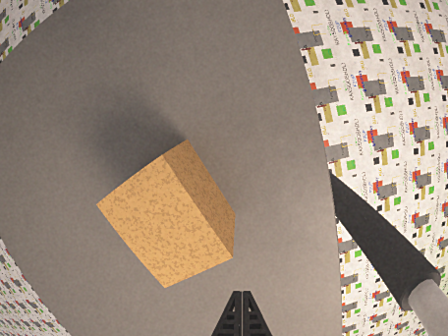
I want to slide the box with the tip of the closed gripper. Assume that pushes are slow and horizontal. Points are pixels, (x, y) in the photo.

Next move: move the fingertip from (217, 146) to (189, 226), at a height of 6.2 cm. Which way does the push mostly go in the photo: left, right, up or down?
down

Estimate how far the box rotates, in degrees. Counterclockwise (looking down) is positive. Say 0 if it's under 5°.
-21
